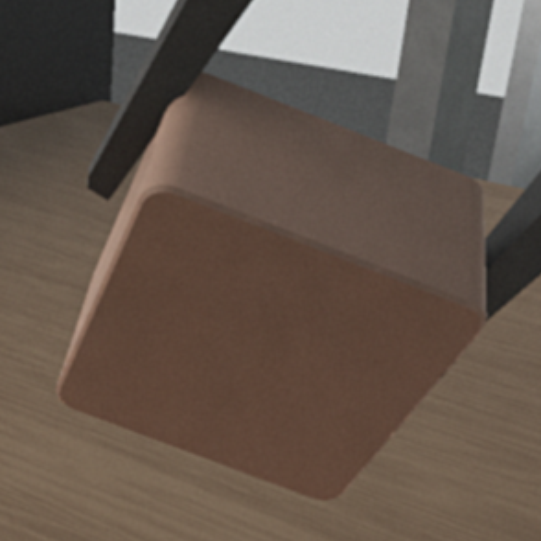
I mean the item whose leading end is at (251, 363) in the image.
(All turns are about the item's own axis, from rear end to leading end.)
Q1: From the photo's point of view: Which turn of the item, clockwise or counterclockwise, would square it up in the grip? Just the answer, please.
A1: Clockwise

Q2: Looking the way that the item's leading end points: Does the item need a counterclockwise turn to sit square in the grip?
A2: Yes
